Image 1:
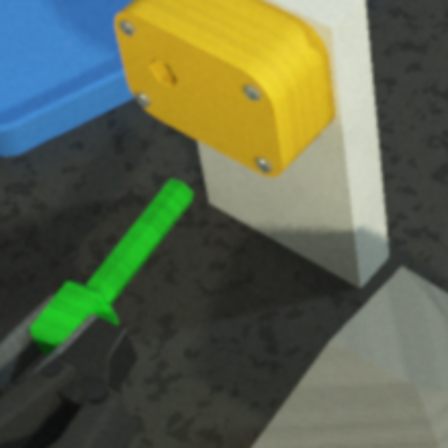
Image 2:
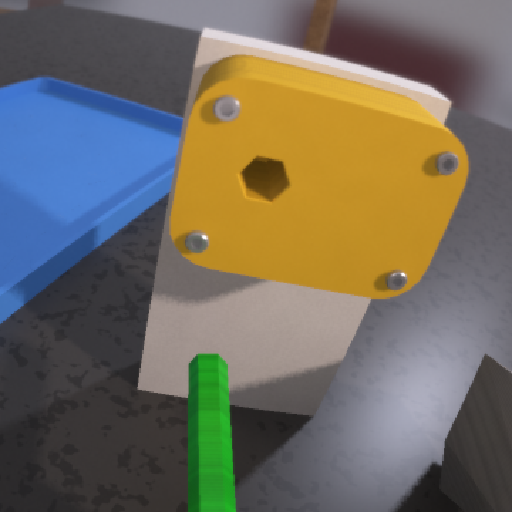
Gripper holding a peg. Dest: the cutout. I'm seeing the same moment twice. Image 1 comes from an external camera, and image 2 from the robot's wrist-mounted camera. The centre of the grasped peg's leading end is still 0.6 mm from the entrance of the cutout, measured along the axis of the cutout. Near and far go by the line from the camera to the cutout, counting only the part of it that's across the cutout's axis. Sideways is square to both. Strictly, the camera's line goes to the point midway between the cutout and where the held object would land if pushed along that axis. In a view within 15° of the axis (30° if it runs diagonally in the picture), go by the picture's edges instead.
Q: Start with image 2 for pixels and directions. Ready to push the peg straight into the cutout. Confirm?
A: Not yet. Tilt the peg's back end 3.6° to the left and 6.2° toward the viewer, pivoting on its leading end. Turn it 10.3° clockwise, as seen from its back end. Shift the peg 9.8 mm to the right and 41.7 mm toward the viewer. Then guide it straight in.
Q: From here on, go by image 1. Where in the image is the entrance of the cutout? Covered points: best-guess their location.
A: (163, 72)
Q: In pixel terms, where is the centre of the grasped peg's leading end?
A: (182, 189)
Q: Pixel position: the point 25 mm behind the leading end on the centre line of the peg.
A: (124, 262)
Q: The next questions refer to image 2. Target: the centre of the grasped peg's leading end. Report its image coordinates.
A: (207, 363)
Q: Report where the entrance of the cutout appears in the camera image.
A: (264, 180)
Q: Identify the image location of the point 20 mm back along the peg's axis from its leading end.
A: (209, 444)
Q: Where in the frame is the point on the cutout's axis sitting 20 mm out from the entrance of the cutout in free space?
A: (270, 242)
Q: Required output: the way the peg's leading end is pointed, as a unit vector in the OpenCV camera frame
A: [-0.05, -0.59, 0.80]
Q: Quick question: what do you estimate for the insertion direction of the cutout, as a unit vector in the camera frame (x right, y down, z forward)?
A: [0.01, -0.50, 0.86]
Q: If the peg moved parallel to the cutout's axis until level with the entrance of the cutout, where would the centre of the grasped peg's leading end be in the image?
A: (207, 361)
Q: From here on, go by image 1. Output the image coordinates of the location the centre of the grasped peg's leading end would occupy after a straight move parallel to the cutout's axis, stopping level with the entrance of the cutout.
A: (183, 187)
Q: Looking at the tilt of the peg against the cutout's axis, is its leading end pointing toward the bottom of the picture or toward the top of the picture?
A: up
